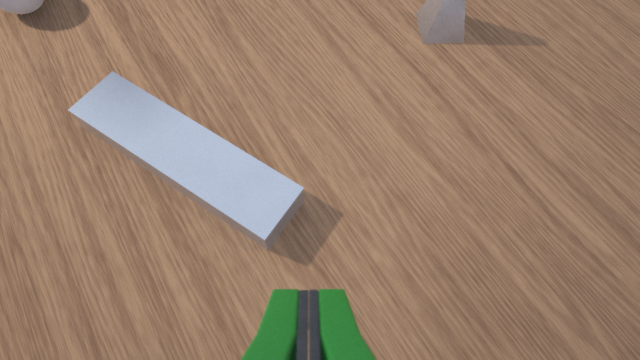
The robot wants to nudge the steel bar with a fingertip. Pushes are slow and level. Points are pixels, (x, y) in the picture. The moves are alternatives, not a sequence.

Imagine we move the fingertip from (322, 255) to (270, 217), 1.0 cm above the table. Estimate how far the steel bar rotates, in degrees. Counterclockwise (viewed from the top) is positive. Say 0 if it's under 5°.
0

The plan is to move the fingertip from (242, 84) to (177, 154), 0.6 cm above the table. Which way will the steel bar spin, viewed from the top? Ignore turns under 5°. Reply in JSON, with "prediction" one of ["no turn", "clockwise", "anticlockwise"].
{"prediction": "anticlockwise"}

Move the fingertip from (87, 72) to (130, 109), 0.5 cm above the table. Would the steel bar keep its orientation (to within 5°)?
Yes
